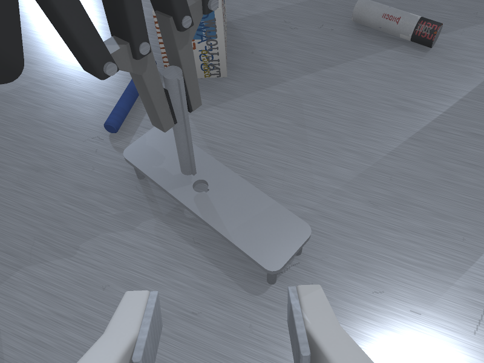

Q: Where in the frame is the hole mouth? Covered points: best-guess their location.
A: (200,185)
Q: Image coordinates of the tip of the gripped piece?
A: (188,169)
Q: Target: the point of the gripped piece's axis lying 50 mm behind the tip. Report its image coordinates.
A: (177,102)
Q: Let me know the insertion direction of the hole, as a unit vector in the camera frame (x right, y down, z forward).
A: [0.03, 0.59, 0.81]
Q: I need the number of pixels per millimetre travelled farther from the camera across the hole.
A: 1.5
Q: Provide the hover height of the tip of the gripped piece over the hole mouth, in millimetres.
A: 7.3 mm
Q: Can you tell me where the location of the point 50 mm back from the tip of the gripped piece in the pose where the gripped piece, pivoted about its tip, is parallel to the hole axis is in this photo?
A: (173,99)
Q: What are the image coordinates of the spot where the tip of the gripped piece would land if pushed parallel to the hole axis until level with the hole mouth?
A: (189,177)
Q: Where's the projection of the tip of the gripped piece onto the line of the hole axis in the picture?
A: (199,177)
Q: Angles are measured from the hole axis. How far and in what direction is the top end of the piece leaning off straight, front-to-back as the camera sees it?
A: 2° toward the camera
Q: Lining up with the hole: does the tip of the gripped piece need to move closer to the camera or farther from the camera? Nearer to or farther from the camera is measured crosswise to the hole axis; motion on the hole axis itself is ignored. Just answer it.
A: Closer
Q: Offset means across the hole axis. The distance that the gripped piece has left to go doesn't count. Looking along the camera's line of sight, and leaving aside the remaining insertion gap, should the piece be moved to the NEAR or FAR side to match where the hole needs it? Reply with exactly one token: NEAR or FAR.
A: NEAR
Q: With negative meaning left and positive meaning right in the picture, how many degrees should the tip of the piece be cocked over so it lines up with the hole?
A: 2°
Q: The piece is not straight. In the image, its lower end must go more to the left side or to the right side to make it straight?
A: right
